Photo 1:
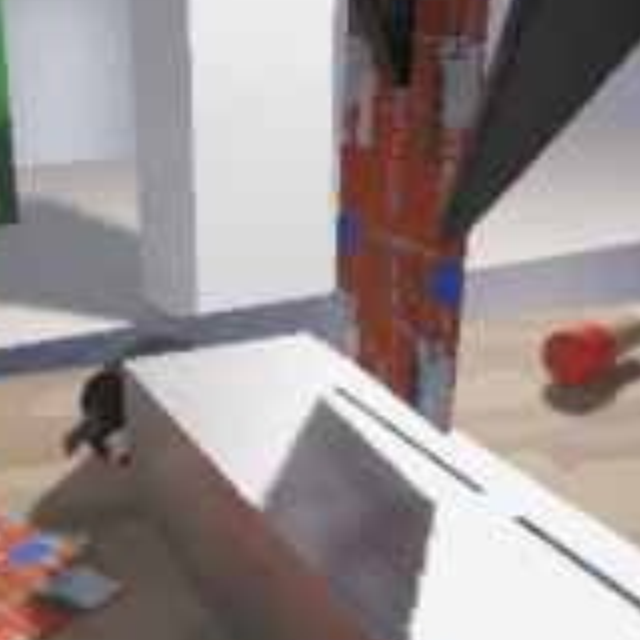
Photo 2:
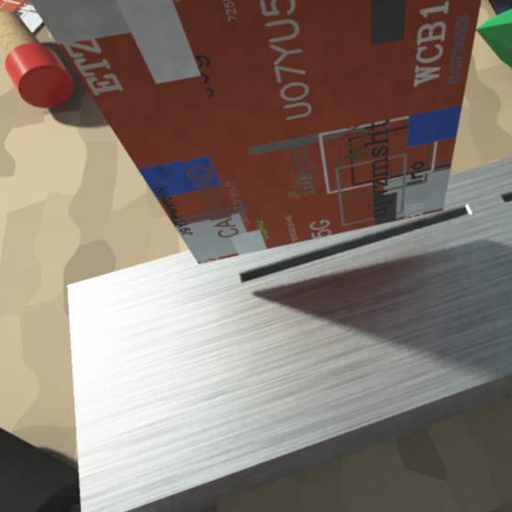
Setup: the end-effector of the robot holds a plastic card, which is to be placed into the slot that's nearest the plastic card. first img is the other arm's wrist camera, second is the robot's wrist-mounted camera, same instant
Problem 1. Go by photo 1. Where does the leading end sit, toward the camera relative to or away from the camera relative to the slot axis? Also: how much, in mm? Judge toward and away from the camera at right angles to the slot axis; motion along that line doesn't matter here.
7 mm away

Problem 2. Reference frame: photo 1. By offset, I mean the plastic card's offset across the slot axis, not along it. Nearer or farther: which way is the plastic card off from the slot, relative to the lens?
Farther

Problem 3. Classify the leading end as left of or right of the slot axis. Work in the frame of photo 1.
left

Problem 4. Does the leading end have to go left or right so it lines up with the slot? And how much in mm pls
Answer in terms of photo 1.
4 mm right

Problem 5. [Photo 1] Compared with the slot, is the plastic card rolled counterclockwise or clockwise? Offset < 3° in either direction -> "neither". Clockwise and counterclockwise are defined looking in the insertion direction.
clockwise

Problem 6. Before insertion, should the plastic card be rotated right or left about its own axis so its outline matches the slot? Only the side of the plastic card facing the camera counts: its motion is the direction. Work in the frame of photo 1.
right

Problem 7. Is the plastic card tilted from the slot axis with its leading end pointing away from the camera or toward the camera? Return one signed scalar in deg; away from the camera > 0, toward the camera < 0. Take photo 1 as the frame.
-1.2
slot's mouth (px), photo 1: [400, 434]
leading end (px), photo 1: [383, 387]
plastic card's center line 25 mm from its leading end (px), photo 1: [391, 268]
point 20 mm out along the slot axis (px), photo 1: [404, 339]
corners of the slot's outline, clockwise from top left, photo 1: [332, 389], [340, 387], [487, 491], [477, 493]
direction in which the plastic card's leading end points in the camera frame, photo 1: [-0.01, 0.96, 0.29]
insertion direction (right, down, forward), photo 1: [0.03, 0.95, 0.30]
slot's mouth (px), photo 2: [358, 242]
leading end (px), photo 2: [323, 235]
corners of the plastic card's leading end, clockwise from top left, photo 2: [205, 259], [435, 209], [436, 212], [205, 263]
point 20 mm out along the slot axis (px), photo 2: [356, 193]
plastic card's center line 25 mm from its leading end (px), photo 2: [309, 161]
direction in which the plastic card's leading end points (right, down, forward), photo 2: [0.03, 0.52, 0.85]
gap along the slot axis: 7 mm
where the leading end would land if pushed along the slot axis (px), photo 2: [326, 250]
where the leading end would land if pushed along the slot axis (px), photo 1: [382, 420]
